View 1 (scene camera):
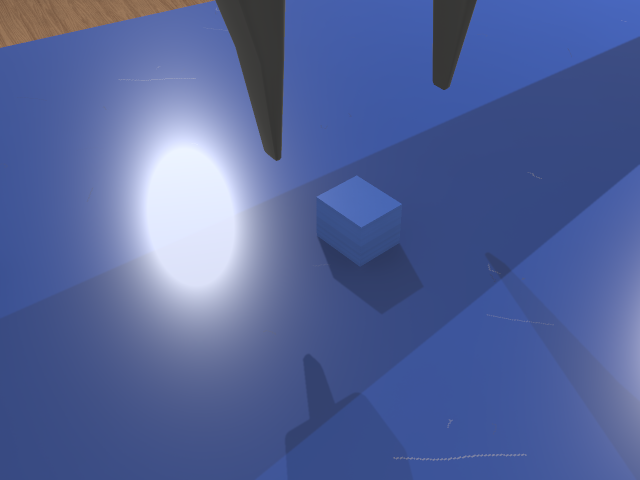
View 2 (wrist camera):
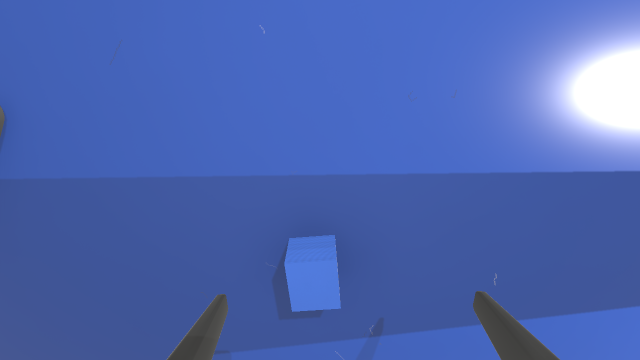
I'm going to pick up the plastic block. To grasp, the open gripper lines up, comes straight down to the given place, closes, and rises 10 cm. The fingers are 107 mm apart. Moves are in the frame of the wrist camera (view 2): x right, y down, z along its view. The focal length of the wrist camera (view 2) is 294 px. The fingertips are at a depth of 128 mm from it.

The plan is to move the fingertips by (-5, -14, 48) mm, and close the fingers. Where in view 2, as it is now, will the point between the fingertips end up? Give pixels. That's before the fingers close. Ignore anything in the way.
(333, 244)

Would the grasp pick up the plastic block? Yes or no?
Yes

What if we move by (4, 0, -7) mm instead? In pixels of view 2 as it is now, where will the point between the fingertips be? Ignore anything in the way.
(360, 307)

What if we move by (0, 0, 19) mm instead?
(346, 285)

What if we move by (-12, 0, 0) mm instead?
(321, 300)

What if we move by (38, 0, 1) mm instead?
(437, 299)
